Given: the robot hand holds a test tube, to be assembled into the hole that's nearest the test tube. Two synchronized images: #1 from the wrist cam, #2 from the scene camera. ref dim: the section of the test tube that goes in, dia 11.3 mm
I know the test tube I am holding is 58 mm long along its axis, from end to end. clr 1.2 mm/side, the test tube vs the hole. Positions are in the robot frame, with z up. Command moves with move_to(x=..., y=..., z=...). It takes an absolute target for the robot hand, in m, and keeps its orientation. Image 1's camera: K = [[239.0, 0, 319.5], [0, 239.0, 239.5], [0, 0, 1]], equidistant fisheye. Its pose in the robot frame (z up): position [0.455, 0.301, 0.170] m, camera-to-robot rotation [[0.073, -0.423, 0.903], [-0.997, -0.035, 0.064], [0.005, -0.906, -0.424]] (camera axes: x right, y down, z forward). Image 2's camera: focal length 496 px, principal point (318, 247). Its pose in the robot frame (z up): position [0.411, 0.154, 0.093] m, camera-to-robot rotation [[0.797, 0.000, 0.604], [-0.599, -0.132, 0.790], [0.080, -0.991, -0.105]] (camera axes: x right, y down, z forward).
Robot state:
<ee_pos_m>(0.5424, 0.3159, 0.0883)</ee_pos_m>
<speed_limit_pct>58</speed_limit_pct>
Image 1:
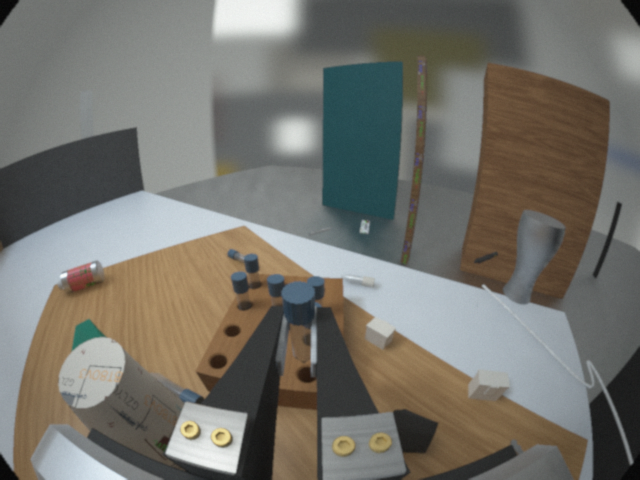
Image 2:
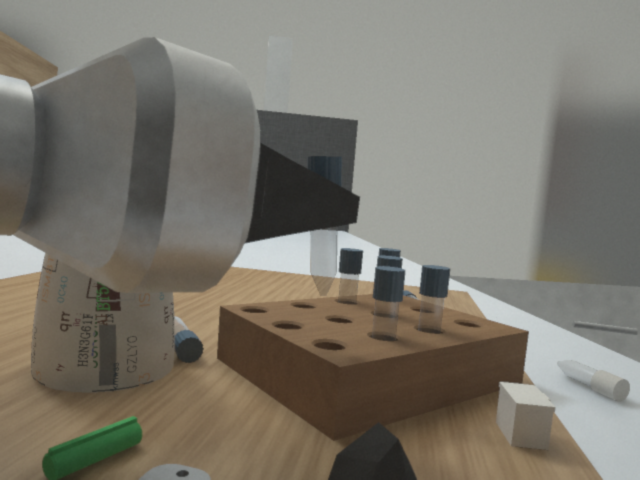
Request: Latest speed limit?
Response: 58%
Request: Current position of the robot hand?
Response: (0.5424, 0.3159, 0.0883)
